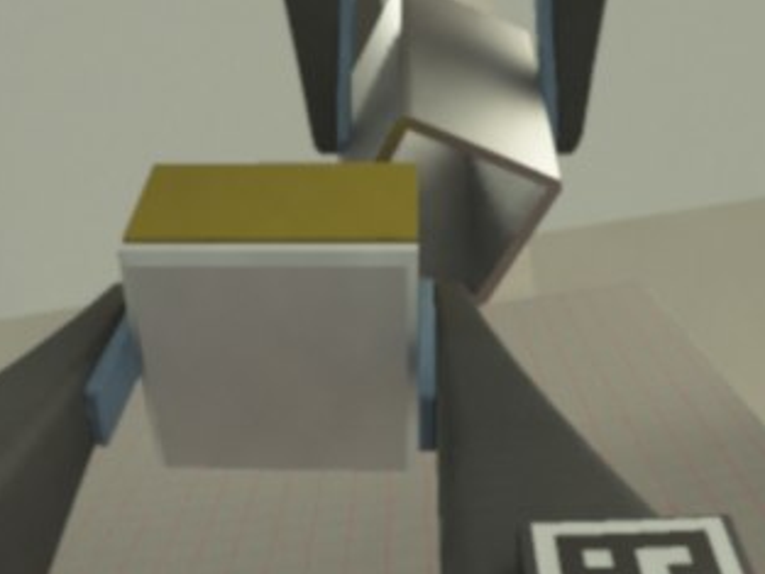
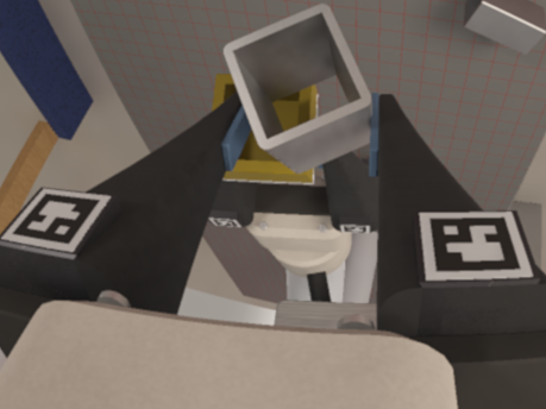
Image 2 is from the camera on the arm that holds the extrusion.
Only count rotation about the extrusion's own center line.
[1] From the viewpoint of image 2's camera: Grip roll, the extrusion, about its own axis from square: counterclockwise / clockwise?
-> Counterclockwise

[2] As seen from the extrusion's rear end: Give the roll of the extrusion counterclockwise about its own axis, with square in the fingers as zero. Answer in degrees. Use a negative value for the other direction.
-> 25

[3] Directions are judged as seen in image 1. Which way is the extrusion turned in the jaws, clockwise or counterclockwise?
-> Clockwise
